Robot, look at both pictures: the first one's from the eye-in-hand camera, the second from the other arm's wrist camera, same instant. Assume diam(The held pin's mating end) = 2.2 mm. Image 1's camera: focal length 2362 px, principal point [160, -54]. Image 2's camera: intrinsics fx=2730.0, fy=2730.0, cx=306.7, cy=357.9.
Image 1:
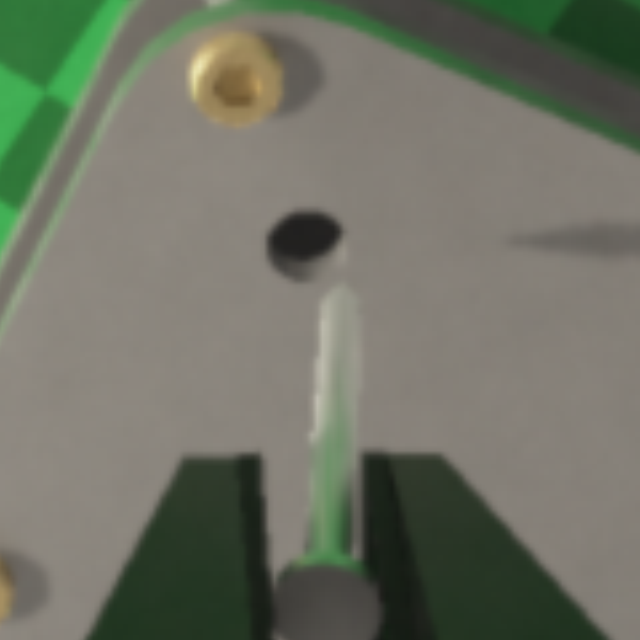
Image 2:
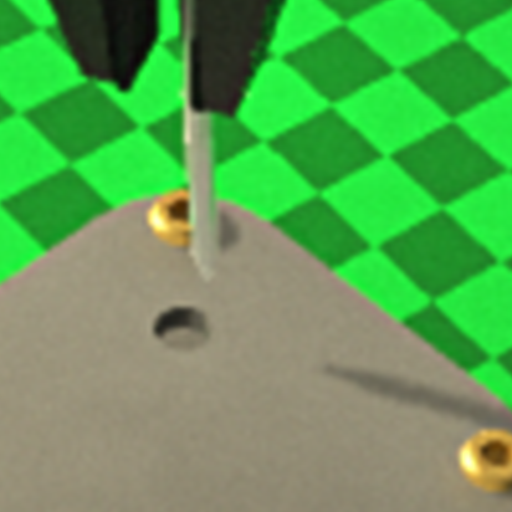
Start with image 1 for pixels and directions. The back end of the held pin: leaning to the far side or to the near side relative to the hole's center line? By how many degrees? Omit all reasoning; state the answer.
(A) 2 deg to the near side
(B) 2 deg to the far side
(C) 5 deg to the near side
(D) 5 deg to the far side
C
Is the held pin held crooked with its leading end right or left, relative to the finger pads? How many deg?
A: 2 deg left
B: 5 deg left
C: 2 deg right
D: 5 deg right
D
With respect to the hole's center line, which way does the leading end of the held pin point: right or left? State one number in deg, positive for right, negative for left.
+5
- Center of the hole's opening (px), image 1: [306, 246]
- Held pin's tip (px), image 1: [343, 284]
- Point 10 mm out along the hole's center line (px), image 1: [317, 329]
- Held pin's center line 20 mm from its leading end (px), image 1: [334, 452]
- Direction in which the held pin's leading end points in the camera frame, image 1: [0.10, -0.28, 0.96]
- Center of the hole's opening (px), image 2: [183, 328]
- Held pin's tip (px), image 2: [207, 281]
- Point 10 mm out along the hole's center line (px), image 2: [185, 248]
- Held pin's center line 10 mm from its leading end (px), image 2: [202, 189]
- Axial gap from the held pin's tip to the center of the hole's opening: 6.0 mm
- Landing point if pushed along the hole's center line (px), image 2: [205, 328]
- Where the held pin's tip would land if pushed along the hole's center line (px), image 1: [335, 236]
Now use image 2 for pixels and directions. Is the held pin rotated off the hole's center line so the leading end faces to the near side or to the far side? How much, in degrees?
6 deg to the near side
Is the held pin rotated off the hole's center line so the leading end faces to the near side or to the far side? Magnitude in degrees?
6 deg to the near side
